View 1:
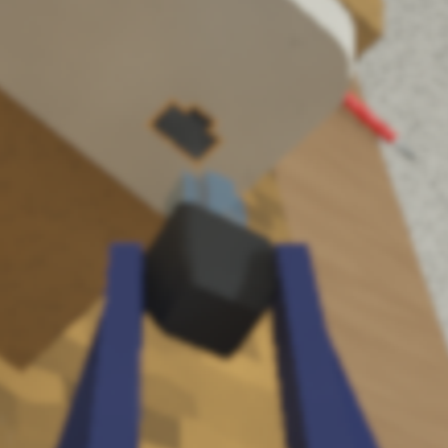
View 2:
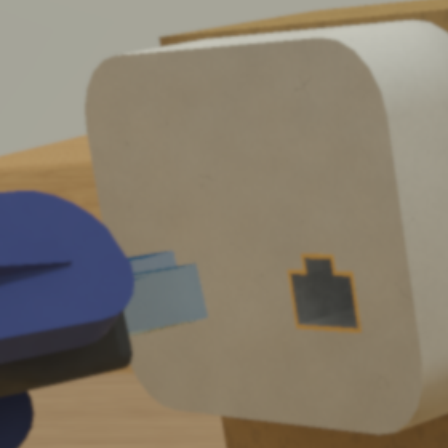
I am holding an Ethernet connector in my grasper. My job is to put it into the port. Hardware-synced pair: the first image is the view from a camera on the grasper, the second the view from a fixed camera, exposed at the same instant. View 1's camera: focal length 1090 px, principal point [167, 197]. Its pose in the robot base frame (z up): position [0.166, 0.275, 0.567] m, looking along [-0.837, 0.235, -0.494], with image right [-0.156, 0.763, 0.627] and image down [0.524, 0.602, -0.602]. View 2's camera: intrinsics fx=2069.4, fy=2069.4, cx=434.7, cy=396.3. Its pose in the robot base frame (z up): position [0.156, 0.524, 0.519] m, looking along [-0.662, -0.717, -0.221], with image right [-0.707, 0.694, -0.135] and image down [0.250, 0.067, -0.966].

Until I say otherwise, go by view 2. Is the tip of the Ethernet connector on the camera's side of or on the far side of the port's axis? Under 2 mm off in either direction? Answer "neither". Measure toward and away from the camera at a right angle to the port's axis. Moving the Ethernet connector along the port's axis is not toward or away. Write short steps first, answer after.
View 2: tip at [171, 298], port at [324, 300]
View 1: tip at [204, 198], port at [185, 132]
Let g be the gap along the axis, d the offset away from view 2's camera, and s the offset downward in view 2
s ≈ -5.5 mm
In view 2 it looks 17.6 mm out along the axis: 0.77 g + 0.63 d + 0.01 s = 17.6
In view 1 it looks 6.3 mm across the axis (right is positive): -0.97 d - 0.23 s = 6.3
Solving: g = 27.2 mm, d = -5.2 mm
Final answer: Camera's side
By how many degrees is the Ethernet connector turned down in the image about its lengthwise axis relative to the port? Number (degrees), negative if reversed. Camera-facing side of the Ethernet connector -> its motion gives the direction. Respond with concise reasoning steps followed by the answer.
Across its tip, its midline runs from [162, 263] to [179, 334]
Matched to the port, that would run from [167, 262] to [174, 335]
So it's rolled about 11° up in the image
Final answer: -11
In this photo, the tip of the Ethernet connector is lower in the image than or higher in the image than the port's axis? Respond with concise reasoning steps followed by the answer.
Tip at [171, 298], port at [324, 300]
Gap along the axis ≈ 27.0 mm
Pushed straight in, it lands at [336, 252]
Its miss has a component of 42.5 px up in the image
Scale that way ≈ 7.72 px/mm
Offset = 42.5 / 7.72 = 5.5 mm
Final answer: Higher
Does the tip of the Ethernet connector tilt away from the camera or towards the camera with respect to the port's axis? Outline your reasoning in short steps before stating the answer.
Tip at [171, 298]
10 mm back along its center line: [109, 309]
If it were straight, that would be at [103, 317]
The difference has a component of 6.8 px towards the camera
At about 4.77 px/mm, that's 6.8 / 4.77 = 1.4 mm
Its tail end leans asin(1.4 / 10) = 8° that way, so its tip points away from the camera
Final answer: Away
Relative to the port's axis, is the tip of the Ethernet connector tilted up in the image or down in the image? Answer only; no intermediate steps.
Down
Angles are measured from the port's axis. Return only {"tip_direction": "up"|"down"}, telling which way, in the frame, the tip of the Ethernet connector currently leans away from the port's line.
{"tip_direction": "down"}
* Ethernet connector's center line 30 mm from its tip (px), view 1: [210, 309]
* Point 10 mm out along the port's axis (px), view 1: [177, 158]
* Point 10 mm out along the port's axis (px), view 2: [266, 317]
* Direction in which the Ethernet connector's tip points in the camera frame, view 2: [0.62, -0.17, 0.76]
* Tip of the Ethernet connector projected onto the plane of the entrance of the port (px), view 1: [222, 124]
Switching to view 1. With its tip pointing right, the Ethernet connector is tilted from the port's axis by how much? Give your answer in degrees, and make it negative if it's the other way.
-9
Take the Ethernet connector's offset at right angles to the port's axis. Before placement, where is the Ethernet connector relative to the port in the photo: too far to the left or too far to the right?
It's too far to the right.
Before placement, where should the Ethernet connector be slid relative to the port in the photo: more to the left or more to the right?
It should be slid more to the left.
